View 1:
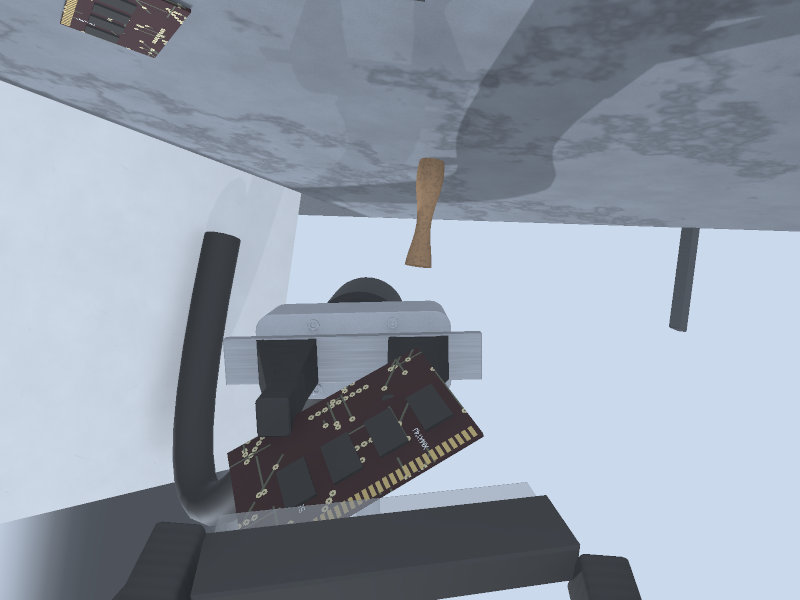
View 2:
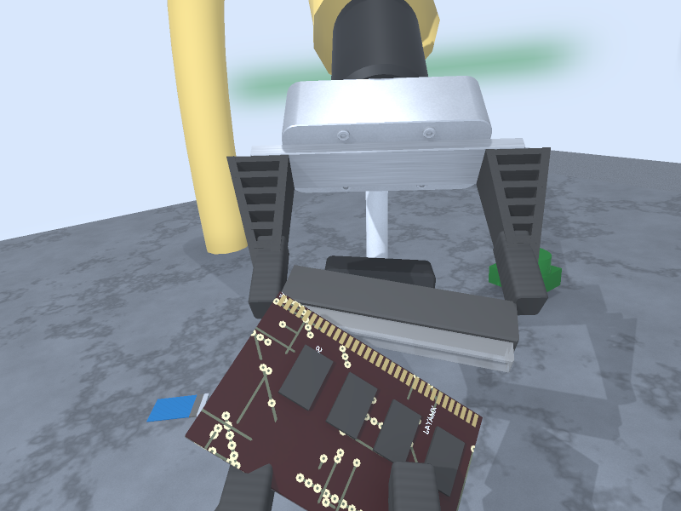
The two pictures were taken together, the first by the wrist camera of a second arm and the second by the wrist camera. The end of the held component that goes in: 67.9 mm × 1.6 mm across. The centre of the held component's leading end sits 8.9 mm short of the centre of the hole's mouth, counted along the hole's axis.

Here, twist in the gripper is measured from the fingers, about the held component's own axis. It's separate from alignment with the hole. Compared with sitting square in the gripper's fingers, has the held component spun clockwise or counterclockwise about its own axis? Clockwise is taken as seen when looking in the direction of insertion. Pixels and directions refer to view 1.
Clockwise
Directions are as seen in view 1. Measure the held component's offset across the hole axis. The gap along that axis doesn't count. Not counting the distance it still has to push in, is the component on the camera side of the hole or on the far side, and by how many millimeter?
On the far side, 5.2 mm.
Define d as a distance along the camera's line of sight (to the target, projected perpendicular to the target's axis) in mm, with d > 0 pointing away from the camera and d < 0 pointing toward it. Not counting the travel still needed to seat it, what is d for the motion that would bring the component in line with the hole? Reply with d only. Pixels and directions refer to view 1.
-5.2
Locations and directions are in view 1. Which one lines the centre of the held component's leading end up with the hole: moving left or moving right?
Right
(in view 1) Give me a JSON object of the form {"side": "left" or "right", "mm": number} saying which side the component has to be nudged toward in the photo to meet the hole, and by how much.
{"side": "right", "mm": 2.3}
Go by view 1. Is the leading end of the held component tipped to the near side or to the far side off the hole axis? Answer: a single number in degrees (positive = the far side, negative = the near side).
12.5
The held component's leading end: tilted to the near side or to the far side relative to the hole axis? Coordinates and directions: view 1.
Far side
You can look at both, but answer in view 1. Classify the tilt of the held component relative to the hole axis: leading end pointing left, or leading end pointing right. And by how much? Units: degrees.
9.9° right
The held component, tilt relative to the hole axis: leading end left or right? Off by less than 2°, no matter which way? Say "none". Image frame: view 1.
Right
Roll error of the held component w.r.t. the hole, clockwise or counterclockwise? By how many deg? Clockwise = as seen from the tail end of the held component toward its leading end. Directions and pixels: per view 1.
24.1° clockwise
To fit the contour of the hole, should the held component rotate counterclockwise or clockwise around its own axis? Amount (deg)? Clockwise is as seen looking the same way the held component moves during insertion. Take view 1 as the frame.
24.1° counterclockwise
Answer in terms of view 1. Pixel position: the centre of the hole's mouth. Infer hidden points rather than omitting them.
[380, 507]
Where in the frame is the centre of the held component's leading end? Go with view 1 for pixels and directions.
[369, 503]
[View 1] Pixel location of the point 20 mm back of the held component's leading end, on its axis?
[346, 449]
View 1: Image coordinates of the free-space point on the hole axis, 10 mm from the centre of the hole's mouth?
[374, 481]
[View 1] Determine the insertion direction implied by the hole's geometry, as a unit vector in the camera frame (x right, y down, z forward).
[0.18, 0.29, -0.94]
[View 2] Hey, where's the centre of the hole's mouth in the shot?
[389, 344]
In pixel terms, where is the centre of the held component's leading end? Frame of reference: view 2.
[381, 355]
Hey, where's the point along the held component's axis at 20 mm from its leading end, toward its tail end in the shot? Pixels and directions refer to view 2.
[352, 419]
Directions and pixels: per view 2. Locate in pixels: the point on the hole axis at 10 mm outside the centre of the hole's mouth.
[384, 371]
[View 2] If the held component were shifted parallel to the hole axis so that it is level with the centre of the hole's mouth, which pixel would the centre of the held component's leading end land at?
[386, 331]
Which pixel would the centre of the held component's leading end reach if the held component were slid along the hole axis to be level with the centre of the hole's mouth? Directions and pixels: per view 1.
[374, 527]
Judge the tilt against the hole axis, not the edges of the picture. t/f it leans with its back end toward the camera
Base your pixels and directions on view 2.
false
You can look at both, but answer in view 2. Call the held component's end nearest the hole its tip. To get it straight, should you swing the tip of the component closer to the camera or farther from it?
farther
